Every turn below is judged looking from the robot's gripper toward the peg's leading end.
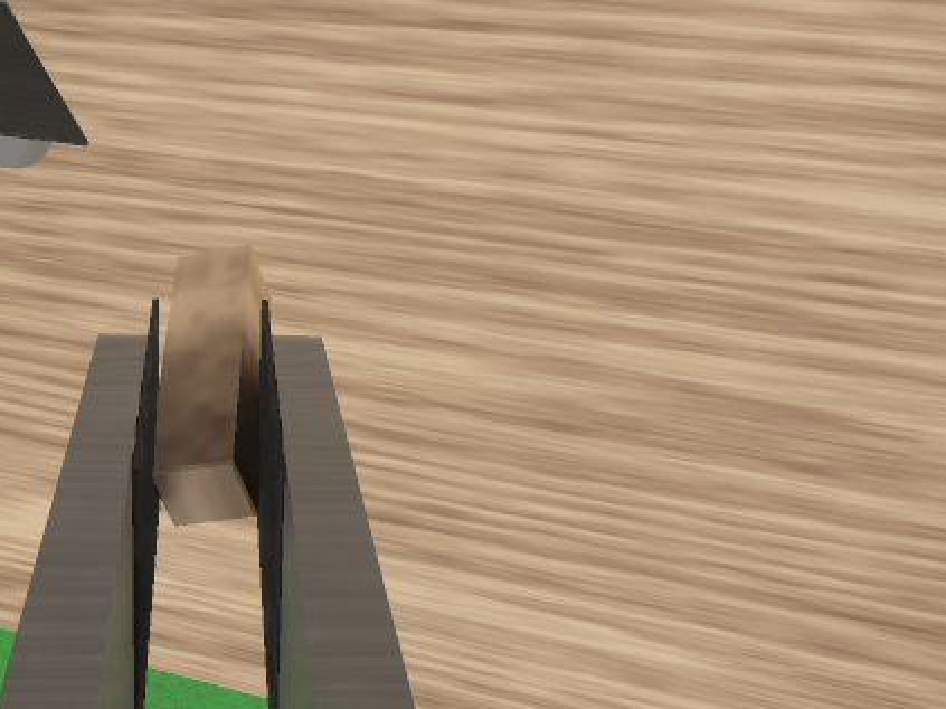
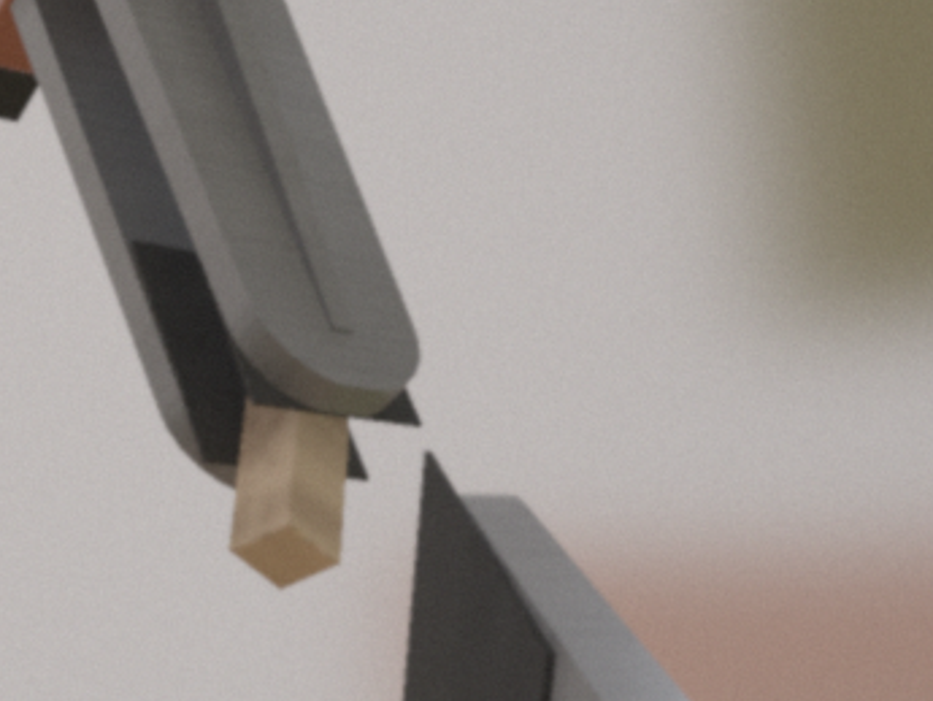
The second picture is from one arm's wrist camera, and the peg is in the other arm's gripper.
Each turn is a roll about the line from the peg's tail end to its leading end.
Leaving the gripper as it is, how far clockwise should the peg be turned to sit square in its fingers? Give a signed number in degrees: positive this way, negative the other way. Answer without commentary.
+18
